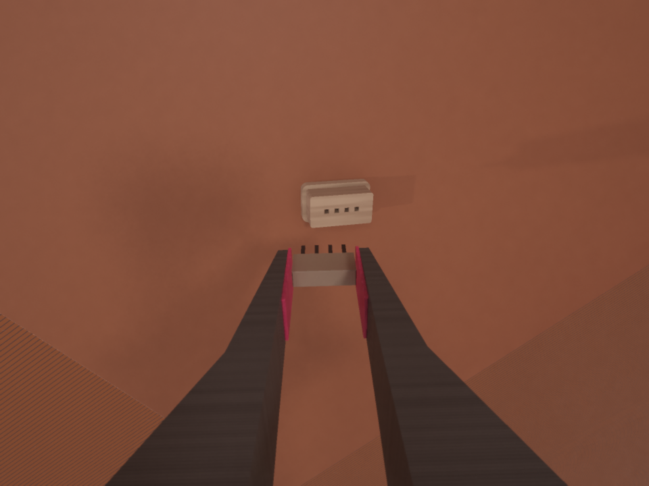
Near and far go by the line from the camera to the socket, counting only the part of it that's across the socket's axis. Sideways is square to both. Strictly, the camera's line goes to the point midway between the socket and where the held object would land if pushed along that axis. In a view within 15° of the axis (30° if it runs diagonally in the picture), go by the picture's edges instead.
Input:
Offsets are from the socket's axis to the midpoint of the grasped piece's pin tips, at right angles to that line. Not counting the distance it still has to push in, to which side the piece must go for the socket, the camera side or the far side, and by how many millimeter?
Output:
To the far side, 12.9 mm.
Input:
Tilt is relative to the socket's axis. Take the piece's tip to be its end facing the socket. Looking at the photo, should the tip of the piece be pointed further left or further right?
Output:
It should be pointed further left.
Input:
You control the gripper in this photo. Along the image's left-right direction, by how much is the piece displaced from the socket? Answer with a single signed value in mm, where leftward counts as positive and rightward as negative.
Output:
+14.6 mm
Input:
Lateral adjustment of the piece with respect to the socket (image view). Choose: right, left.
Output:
Right
